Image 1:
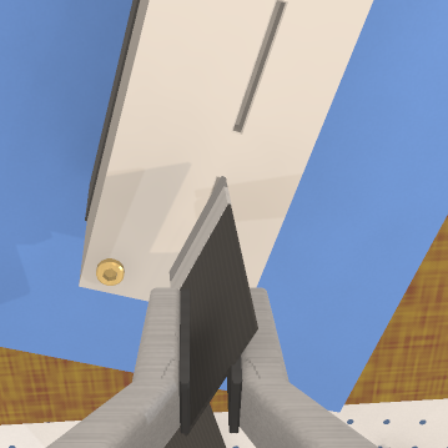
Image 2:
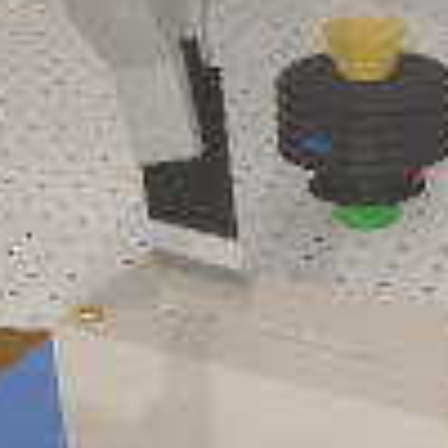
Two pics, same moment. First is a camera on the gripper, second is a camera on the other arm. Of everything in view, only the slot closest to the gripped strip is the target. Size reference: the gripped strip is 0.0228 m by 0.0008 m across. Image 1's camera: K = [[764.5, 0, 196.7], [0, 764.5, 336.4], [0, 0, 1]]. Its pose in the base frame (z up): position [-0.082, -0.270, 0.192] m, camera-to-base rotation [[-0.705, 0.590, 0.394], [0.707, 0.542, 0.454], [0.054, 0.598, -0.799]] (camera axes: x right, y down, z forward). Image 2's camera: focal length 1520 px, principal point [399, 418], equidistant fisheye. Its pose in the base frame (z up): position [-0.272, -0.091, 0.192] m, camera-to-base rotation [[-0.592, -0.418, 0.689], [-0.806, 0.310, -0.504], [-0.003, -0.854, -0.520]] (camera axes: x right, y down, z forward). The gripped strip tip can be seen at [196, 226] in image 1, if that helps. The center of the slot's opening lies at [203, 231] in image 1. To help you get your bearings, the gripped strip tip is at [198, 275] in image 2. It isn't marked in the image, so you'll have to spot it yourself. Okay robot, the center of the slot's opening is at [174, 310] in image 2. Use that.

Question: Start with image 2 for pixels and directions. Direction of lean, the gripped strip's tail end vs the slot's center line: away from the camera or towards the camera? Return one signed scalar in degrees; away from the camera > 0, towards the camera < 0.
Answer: 0
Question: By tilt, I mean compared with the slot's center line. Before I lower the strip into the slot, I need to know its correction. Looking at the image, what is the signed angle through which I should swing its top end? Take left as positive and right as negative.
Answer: -3°
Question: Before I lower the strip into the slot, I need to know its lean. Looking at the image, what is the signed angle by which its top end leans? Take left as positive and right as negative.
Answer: 3°
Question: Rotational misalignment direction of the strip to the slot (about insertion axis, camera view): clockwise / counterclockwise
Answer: clockwise
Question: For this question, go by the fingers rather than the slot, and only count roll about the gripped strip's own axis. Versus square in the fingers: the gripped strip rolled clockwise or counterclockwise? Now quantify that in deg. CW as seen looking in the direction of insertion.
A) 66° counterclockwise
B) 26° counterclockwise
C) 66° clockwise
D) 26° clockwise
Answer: D
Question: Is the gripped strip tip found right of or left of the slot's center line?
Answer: Right
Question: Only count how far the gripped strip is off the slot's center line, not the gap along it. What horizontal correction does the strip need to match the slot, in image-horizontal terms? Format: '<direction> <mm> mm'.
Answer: left 5 mm
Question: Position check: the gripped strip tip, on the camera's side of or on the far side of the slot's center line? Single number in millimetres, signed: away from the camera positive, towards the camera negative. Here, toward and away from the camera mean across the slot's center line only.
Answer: 0
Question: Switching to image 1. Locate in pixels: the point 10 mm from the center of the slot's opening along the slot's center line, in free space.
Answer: [206, 256]
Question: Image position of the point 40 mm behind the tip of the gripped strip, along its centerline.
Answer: [216, 366]
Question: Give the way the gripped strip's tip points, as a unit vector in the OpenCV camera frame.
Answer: [-0.08, -0.63, 0.77]
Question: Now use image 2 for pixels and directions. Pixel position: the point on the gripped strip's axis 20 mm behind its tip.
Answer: [186, 181]
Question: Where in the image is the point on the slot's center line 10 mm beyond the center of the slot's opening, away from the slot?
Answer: [170, 264]
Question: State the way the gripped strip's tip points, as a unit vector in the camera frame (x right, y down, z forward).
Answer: [0.05, 0.84, 0.53]
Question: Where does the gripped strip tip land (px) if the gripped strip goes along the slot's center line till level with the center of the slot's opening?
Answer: [200, 308]
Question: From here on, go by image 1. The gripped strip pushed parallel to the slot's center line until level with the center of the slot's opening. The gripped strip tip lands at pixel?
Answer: [194, 209]
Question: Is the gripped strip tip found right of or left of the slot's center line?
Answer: Left
